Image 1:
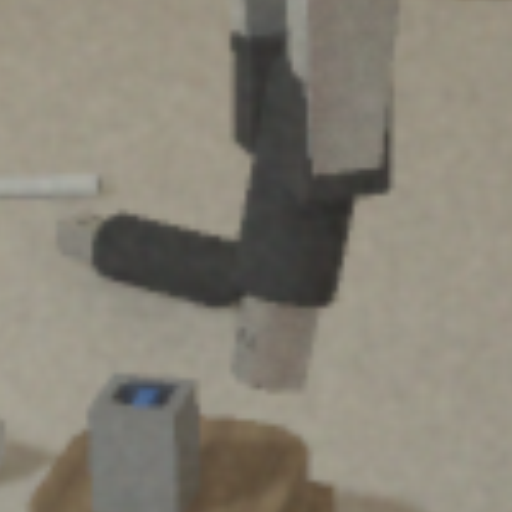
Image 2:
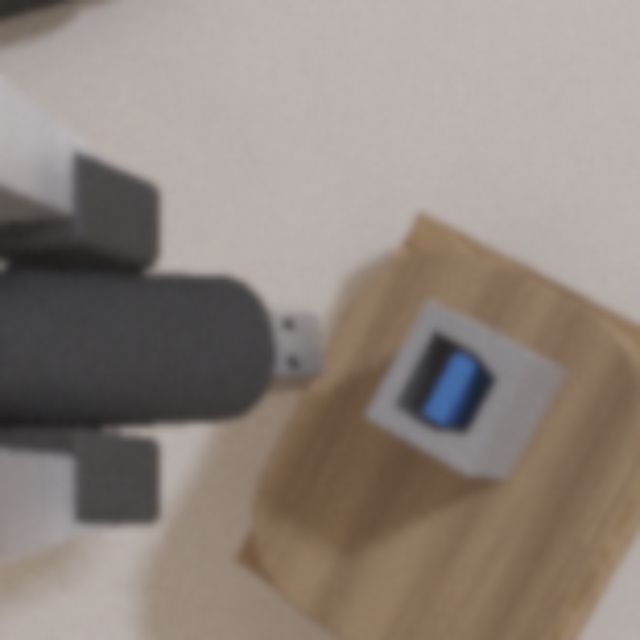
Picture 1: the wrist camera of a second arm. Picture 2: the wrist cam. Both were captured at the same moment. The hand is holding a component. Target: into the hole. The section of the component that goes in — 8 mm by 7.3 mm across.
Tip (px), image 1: (264, 382)
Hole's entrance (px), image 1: (143, 393)
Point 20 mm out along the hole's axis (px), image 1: (137, 250)
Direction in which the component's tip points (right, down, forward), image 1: [-0.11, 0.95, 0.28]
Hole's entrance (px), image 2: (447, 387)
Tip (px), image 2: (291, 348)
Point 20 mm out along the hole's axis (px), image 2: (385, 372)
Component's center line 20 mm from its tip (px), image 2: (166, 349)
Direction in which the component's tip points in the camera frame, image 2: [0.59, -0.07, 0.80]
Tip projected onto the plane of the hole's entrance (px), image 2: (295, 349)
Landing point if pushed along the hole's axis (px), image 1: (264, 390)
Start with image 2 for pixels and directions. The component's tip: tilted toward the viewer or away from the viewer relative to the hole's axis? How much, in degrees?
12 deg toward
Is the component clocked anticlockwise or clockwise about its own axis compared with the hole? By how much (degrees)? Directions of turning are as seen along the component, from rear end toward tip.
35 deg anticlockwise
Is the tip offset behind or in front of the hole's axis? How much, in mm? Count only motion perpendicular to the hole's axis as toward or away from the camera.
15 mm behind
